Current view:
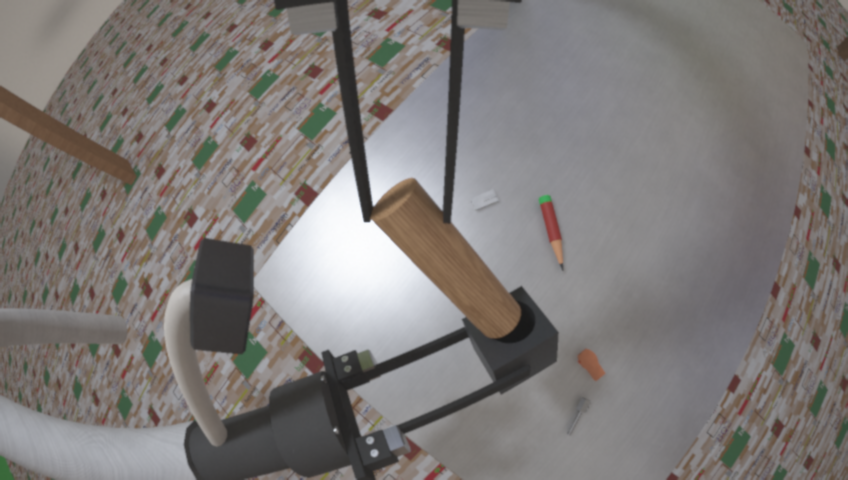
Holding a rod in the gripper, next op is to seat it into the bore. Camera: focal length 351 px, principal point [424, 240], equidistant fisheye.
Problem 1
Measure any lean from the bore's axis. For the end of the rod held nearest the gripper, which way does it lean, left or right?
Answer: left
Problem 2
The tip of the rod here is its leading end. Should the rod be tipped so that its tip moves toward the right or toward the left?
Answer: Its tip should move toward the left.
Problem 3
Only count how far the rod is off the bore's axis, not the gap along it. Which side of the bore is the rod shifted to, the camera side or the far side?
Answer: The camera side, 1 mm.
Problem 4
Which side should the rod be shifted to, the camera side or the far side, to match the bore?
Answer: The far side, 1 mm.
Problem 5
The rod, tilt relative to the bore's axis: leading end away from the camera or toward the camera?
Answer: Toward
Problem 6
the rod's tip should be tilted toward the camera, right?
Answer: no
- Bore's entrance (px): [510, 321]
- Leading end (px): [500, 318]
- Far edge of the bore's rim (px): [506, 301]
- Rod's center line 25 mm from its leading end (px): [477, 293]
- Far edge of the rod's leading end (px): [497, 301]
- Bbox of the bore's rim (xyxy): [486, 300, 535, 343]
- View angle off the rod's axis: 44°
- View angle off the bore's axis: 31°
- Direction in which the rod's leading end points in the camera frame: [0.60, 0.65, 0.47]
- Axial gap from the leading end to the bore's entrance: 0.8 cm
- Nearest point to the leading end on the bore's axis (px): [509, 314]
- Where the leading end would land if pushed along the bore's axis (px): [501, 325]
